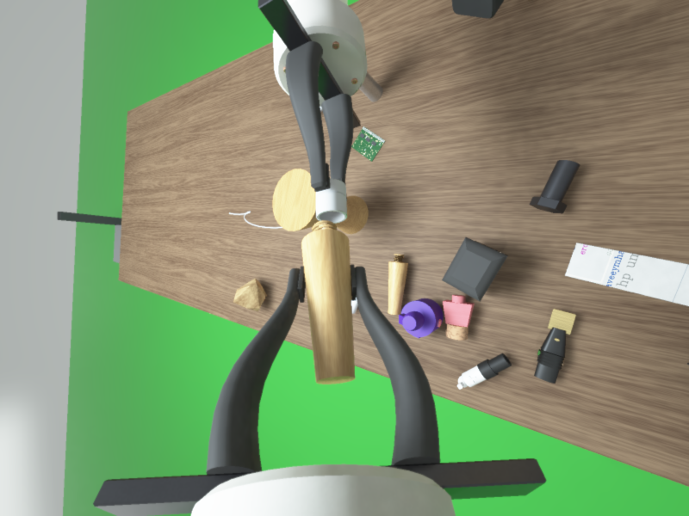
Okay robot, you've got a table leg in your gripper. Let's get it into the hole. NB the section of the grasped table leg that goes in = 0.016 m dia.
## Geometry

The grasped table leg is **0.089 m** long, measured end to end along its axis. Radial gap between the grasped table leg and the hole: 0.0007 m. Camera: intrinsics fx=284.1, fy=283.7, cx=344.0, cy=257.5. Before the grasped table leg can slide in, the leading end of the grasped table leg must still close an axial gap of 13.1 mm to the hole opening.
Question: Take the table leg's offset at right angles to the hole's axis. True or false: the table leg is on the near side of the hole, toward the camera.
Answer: True
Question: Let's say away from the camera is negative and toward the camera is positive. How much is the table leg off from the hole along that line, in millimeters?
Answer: +11.9 mm
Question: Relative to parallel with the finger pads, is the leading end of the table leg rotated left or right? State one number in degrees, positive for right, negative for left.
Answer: -3
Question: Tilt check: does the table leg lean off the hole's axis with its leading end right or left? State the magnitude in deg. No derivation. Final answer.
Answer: 3° left
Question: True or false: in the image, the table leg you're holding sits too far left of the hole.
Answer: True
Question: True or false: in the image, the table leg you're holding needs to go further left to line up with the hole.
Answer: False
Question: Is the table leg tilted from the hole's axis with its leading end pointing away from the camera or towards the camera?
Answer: Away
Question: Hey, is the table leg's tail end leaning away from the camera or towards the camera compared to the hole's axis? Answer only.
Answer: Towards
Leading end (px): (324, 228)
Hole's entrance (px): (331, 217)
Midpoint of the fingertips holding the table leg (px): (327, 272)
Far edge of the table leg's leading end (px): (324, 235)
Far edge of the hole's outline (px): (331, 222)
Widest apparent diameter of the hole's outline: 26 px
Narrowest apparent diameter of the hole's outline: 11 px
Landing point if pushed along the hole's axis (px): (324, 209)
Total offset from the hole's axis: 12.9 mm
